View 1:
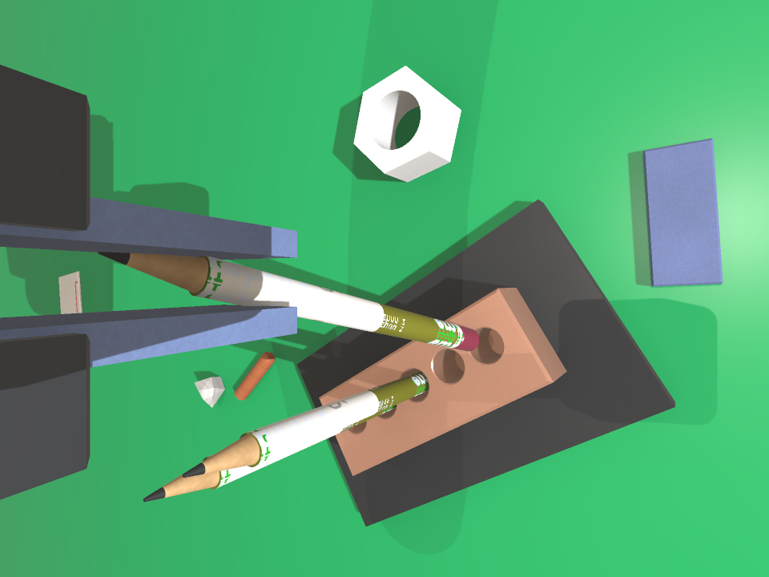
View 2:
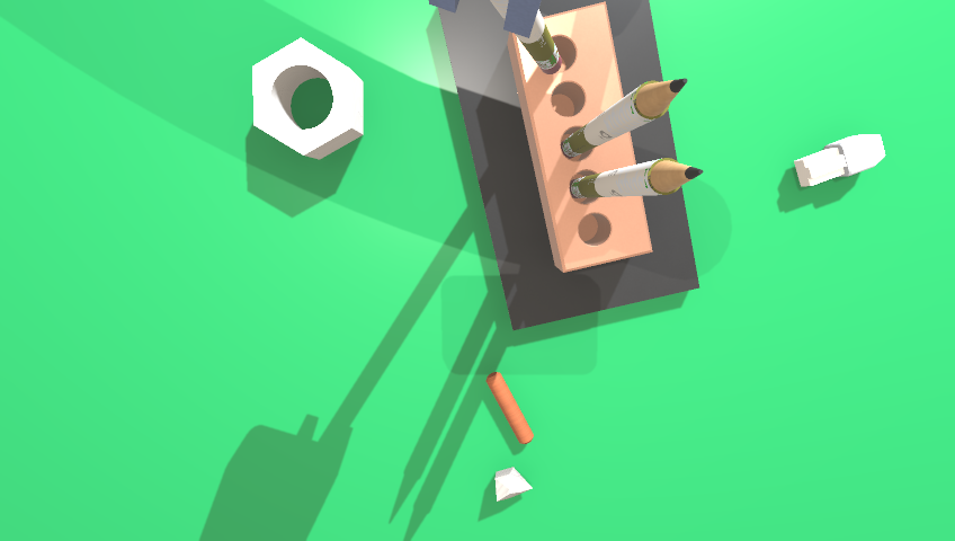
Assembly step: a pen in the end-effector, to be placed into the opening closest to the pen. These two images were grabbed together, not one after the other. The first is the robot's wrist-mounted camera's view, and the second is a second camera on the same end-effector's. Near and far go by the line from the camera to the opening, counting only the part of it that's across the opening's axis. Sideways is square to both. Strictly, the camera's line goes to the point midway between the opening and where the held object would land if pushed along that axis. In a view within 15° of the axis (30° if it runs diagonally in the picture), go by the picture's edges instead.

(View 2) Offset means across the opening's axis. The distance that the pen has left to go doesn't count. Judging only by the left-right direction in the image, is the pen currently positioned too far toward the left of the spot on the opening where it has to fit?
Yes
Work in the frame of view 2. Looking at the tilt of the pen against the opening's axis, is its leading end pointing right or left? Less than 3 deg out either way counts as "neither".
right
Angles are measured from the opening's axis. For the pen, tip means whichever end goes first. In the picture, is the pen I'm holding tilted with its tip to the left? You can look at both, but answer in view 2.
No
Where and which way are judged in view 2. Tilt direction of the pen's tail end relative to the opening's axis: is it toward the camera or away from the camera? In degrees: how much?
toward, 11 deg
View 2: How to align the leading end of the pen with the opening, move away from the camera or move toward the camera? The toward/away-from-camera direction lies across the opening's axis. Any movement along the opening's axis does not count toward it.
away
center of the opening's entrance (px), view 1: [485, 345]
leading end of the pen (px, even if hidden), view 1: [470, 340]
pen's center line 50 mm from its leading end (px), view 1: [377, 317]
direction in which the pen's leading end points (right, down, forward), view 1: [0.65, 0.21, 0.73]
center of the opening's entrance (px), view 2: [559, 53]
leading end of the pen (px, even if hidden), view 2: [550, 63]
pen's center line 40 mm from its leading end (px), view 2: [535, 37]
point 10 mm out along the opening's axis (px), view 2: [563, 45]
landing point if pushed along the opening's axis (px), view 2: [550, 64]
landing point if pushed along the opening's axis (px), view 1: [472, 339]
